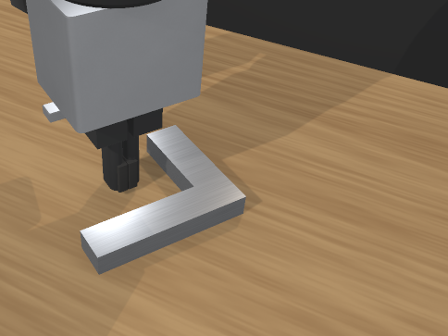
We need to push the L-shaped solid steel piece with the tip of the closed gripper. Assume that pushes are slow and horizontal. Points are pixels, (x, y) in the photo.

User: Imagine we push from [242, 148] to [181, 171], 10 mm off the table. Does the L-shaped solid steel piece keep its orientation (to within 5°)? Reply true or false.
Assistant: false
